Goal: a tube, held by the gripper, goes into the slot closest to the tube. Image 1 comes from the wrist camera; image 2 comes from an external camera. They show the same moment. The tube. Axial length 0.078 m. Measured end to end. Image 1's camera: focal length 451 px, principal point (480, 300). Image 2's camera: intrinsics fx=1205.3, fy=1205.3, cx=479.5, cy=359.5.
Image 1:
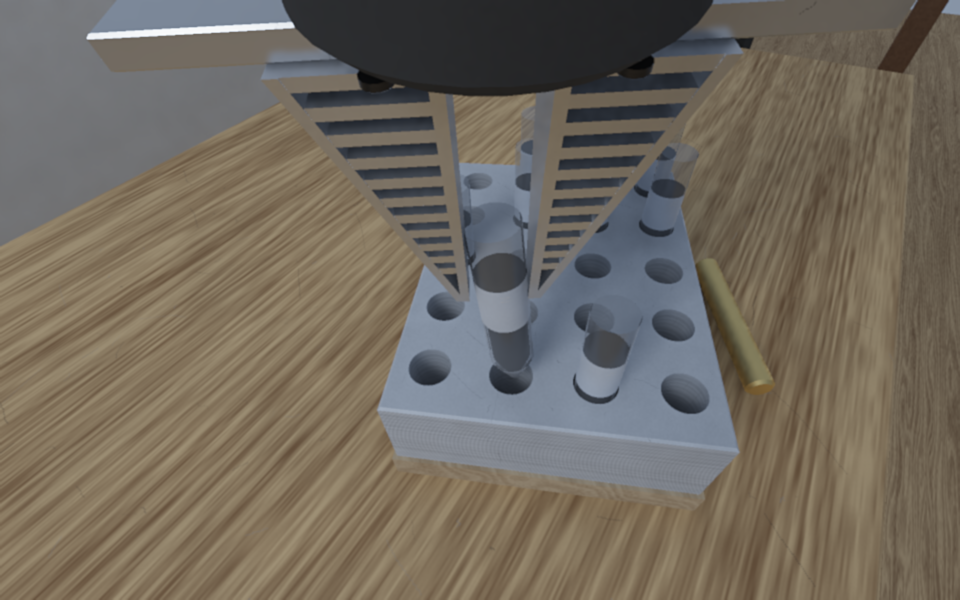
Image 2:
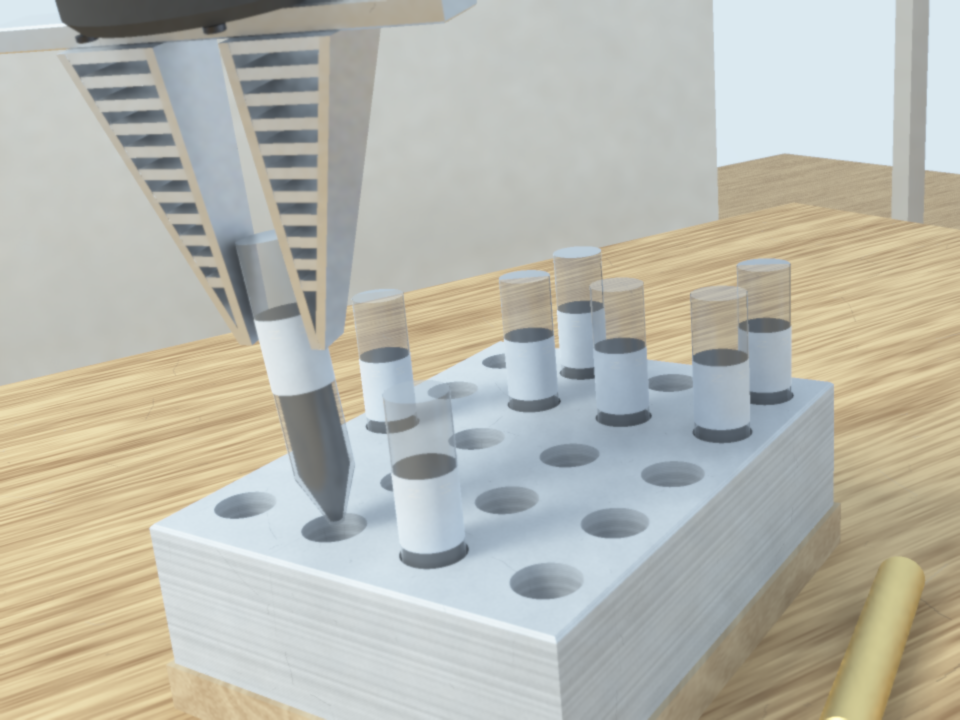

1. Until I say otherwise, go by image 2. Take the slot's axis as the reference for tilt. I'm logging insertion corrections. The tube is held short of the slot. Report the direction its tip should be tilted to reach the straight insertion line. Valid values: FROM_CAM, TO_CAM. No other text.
FROM_CAM
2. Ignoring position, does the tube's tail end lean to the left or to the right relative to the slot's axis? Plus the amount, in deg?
left, 5°
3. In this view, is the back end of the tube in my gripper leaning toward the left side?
Yes
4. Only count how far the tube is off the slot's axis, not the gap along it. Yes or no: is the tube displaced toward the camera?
Yes
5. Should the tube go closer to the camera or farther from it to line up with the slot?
Farther
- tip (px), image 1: (514, 373)
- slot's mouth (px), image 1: (511, 375)
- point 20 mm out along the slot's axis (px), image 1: (511, 346)
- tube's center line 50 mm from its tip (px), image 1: (502, 291)
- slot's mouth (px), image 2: (334, 527)
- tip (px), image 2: (337, 521)
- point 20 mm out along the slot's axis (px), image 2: (324, 458)
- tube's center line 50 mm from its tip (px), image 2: (294, 344)
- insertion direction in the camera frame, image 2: [0.09, 0.95, 0.31]
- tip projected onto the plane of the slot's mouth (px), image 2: (338, 528)
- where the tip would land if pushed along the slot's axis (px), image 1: (514, 376)
